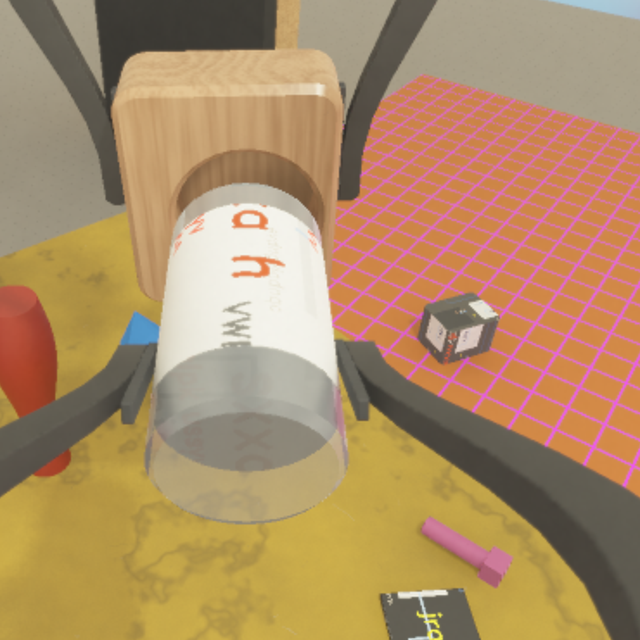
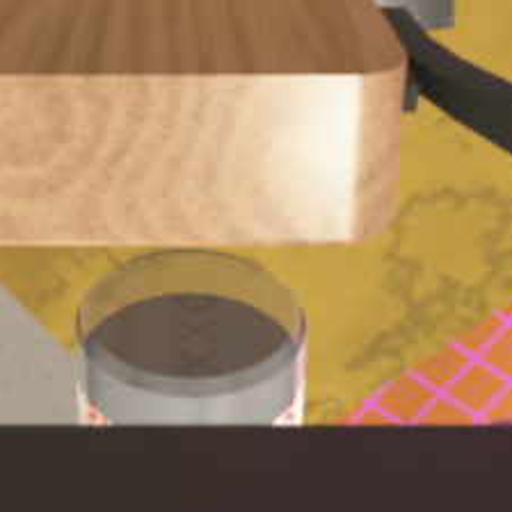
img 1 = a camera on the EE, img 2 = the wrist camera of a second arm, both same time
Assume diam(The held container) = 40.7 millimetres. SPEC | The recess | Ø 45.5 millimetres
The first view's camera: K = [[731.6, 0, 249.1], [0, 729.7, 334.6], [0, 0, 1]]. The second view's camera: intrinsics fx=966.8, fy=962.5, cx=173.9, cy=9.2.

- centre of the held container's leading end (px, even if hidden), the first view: [246, 243]
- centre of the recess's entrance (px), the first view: [246, 219]
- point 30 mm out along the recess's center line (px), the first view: [246, 278]
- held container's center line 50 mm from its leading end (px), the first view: [246, 374]
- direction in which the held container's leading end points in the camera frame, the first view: [0.00, -0.68, 0.73]
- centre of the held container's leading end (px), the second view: [190, 307]
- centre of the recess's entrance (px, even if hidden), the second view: [190, 116]
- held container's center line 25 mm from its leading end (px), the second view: [189, 420]
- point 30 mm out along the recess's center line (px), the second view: [189, 260]
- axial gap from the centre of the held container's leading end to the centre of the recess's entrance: 31 mm
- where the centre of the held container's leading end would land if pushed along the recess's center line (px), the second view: [191, 150]
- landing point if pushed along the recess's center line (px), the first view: [246, 183]

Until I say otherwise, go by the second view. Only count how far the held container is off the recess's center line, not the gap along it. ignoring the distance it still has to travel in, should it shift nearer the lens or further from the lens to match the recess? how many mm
further from the lens, 13 mm

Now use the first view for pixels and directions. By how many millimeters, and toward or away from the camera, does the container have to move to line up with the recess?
13 mm away from the camera.

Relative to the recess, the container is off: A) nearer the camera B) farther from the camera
A
